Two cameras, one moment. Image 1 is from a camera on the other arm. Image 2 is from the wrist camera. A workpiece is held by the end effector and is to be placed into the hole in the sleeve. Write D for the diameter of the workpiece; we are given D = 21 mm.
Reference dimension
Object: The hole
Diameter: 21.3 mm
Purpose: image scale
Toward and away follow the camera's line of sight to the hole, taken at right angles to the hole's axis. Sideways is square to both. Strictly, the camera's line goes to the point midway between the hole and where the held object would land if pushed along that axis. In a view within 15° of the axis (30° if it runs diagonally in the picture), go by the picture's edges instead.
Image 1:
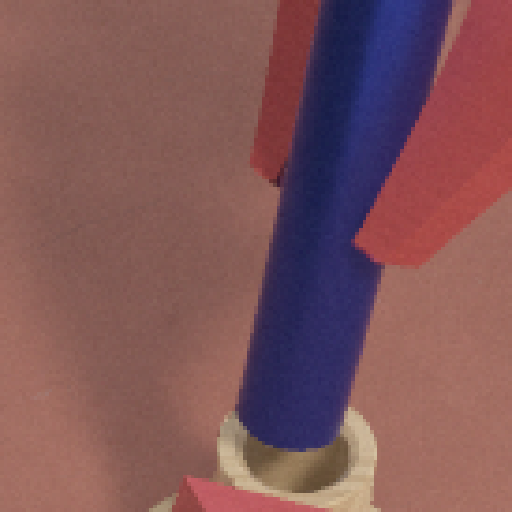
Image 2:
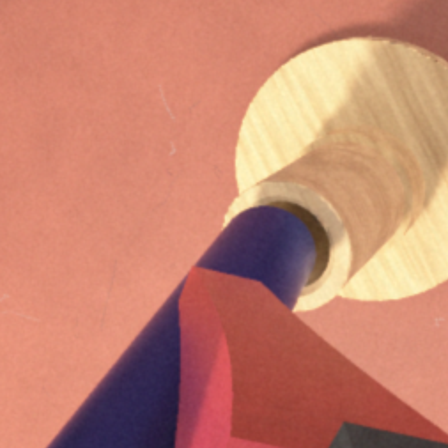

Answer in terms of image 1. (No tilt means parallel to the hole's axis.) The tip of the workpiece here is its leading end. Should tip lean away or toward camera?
away

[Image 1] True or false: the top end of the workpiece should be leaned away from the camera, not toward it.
False

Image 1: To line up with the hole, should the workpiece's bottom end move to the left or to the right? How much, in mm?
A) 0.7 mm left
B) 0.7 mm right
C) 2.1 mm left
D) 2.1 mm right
D

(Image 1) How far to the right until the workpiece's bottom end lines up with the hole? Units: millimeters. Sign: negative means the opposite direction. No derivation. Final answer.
+2.1

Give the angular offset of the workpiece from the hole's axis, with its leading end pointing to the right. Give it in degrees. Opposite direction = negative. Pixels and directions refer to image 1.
-7

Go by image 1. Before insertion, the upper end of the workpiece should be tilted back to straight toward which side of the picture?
Left

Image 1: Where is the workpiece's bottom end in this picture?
(287, 421)

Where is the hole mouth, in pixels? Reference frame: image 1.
(296, 446)

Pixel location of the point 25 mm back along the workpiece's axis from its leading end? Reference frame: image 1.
(311, 320)

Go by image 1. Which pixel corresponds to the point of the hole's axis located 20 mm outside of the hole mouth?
(302, 376)

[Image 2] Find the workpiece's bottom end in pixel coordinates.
(269, 247)

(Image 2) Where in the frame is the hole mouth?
(282, 247)

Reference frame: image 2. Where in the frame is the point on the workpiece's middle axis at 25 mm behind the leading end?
(237, 297)

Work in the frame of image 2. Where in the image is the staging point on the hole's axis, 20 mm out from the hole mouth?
(243, 278)

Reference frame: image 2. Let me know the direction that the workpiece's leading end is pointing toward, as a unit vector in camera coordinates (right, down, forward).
[0.39, -0.39, 0.83]

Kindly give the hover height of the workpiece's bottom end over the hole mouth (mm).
6.4

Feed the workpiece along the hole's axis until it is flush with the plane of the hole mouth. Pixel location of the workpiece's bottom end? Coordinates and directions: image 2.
(281, 238)

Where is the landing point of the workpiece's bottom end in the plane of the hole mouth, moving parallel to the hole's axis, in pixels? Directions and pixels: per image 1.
(286, 443)
